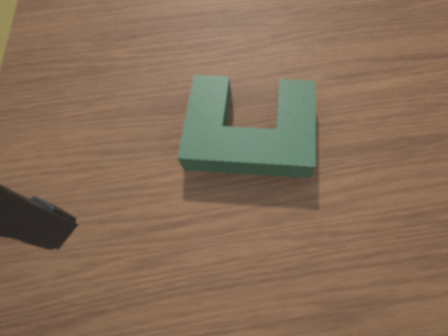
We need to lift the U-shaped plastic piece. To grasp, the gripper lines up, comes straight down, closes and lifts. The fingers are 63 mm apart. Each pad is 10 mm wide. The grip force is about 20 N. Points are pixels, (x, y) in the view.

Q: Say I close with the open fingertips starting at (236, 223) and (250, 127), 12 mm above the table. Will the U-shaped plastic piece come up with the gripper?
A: Yes.
